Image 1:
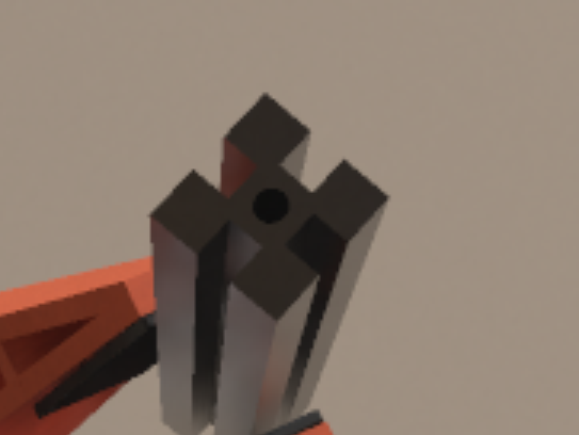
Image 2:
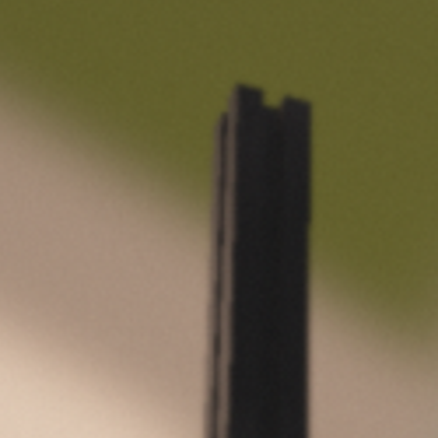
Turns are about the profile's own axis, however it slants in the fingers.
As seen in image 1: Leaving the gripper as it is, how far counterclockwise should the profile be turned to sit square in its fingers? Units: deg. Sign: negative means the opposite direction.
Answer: -22
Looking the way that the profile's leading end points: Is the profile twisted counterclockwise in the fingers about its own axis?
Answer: No
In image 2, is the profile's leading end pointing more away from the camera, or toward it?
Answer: Away
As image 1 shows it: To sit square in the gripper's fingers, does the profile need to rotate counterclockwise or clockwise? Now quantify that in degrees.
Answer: Clockwise, 22°
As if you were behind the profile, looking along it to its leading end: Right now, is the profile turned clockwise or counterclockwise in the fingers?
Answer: Clockwise
